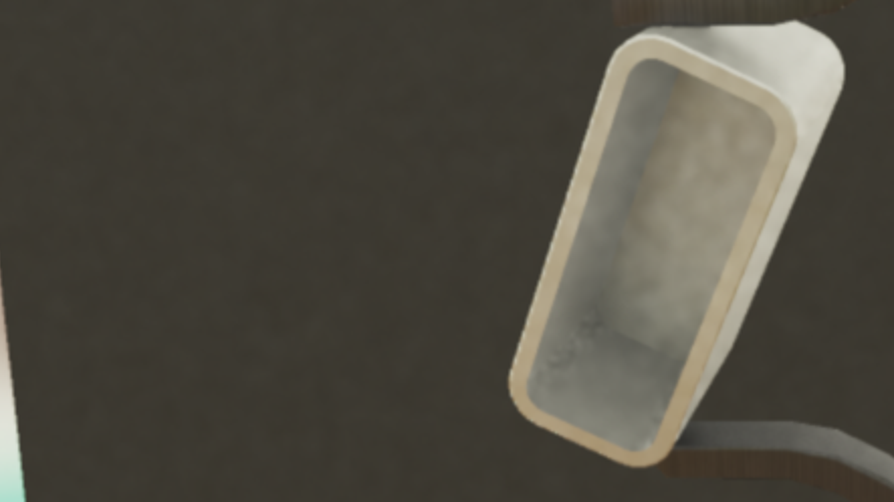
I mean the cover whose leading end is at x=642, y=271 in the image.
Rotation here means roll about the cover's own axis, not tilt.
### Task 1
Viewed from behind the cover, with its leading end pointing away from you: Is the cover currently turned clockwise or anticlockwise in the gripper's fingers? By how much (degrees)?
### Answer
anticlockwise, 23.6°
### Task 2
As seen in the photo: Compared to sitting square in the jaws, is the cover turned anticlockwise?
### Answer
no
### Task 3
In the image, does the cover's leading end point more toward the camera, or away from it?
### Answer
toward
